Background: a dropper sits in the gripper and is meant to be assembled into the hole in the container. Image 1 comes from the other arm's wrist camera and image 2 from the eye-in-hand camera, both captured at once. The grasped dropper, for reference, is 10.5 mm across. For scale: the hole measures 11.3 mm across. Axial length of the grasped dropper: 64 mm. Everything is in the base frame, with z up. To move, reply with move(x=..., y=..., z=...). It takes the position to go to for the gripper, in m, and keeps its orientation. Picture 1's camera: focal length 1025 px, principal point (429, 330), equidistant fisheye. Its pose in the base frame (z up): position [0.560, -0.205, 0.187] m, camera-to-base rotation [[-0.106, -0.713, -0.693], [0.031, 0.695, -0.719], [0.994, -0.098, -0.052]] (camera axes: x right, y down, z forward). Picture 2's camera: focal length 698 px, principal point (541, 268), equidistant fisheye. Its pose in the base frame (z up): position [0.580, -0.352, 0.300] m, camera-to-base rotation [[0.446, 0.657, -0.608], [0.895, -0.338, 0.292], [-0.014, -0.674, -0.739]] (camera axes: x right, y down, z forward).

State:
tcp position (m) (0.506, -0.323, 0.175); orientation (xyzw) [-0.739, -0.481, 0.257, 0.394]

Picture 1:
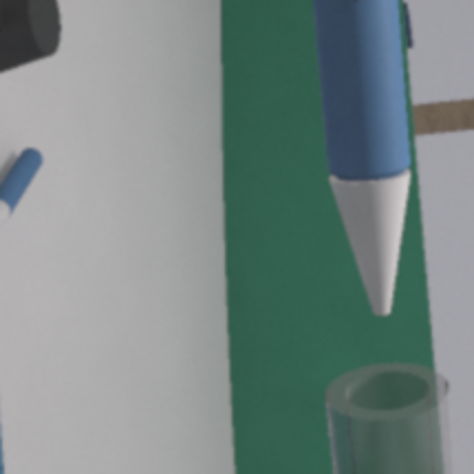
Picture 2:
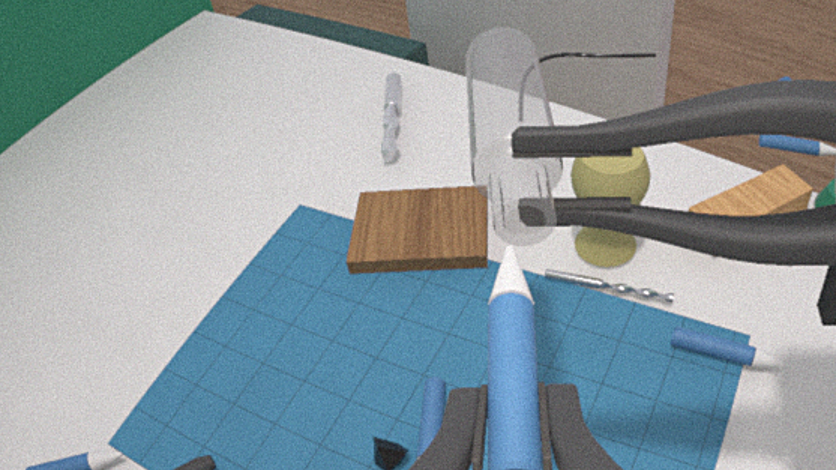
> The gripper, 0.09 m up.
move(x=0.506, y=-0.323, z=0.265)
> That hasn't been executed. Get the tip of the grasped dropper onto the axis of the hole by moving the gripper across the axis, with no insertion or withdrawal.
move(x=0.508, y=-0.319, z=0.175)
